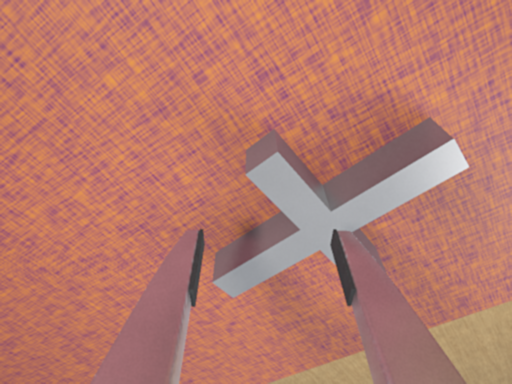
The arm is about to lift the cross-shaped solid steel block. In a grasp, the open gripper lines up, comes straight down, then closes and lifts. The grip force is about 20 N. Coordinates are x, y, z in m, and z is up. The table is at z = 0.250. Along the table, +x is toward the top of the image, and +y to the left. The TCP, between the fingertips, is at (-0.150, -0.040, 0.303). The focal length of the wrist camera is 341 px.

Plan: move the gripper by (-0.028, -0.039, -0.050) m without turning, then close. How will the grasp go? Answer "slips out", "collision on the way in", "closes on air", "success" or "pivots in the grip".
collision on the way in

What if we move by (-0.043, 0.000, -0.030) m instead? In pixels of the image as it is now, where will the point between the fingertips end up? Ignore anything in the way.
(264, 255)

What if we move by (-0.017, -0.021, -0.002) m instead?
(307, 258)
